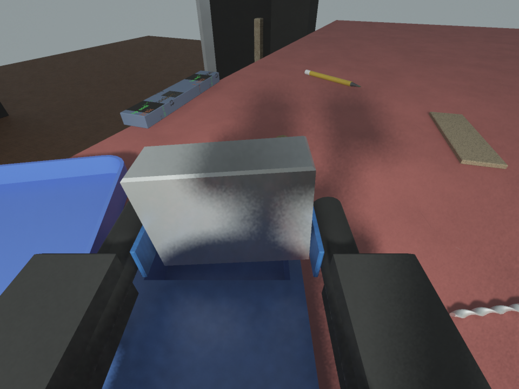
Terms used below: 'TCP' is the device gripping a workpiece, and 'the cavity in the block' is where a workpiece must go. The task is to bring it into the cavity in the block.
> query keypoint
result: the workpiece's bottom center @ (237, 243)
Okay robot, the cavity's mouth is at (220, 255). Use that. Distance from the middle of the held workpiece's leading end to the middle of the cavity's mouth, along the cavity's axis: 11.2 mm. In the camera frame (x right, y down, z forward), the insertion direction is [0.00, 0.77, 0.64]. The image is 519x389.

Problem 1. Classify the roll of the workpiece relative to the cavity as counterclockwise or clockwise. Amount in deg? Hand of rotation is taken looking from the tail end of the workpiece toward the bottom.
0 deg

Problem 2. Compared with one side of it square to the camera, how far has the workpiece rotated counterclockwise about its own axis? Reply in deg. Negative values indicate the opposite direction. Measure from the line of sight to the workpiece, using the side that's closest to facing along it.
-13

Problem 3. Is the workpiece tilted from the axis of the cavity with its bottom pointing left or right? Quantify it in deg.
4 deg right

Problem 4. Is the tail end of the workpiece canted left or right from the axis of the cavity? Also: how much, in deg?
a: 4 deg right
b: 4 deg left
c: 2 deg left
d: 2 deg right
b

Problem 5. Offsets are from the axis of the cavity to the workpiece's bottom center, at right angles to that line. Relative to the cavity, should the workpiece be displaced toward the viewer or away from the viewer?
Away from the viewer

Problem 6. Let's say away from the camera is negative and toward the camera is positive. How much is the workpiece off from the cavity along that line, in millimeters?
+4 mm
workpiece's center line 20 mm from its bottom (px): (230, 206)
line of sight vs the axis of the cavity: 38 deg
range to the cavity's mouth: 11.5 cm
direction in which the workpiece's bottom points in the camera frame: [0.08, 0.76, 0.64]
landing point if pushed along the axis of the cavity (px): (239, 260)
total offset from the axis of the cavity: 9 mm
